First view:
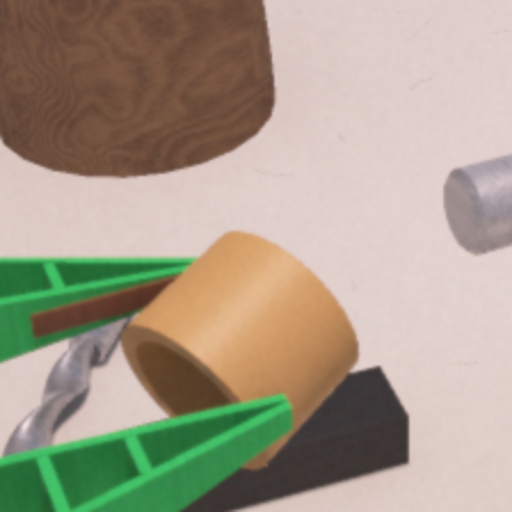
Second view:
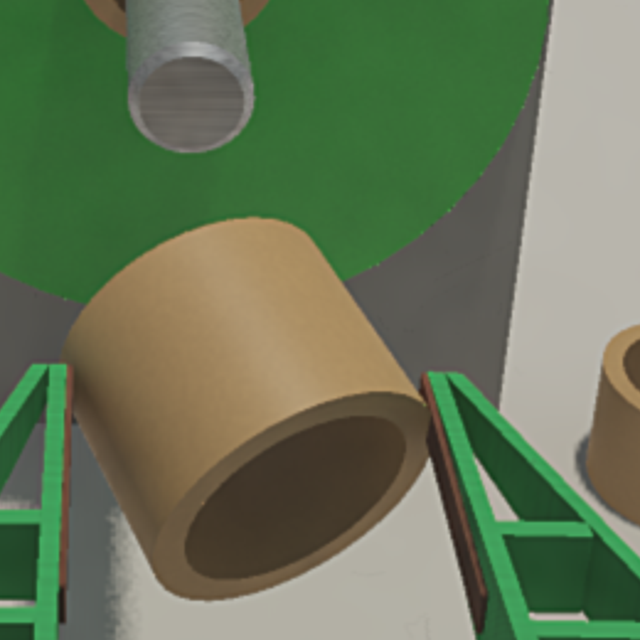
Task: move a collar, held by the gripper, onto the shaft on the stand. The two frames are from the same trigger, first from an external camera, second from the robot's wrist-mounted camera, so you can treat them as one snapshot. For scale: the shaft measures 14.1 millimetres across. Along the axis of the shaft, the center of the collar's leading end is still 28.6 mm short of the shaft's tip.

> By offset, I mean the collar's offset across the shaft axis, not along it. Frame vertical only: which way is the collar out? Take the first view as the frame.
Toward the bottom

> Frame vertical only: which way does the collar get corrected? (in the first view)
Toward the top

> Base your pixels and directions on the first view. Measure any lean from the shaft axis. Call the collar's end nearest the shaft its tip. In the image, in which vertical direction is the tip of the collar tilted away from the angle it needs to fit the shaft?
Up

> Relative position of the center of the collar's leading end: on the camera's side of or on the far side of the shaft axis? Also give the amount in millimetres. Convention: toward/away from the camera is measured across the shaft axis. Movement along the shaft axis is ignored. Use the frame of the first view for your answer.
Far side, 5.9 mm

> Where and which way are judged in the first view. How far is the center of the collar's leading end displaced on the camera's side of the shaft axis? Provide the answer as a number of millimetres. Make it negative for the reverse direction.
-5.9

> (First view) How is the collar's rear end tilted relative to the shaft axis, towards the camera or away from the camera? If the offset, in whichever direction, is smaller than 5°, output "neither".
Towards

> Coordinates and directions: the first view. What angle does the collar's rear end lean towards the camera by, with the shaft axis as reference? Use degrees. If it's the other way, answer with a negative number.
11
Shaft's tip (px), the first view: [459, 213]
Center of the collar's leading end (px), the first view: [287, 301]
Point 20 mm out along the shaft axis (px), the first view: [341, 245]
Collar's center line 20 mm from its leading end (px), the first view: [197, 394]
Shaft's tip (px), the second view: [191, 103]
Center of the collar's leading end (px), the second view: [191, 321]
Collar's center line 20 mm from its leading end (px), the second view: [292, 491]
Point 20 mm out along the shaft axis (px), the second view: [200, 200]
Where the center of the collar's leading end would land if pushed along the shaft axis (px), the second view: [179, 167]
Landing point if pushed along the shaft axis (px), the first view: [455, 253]
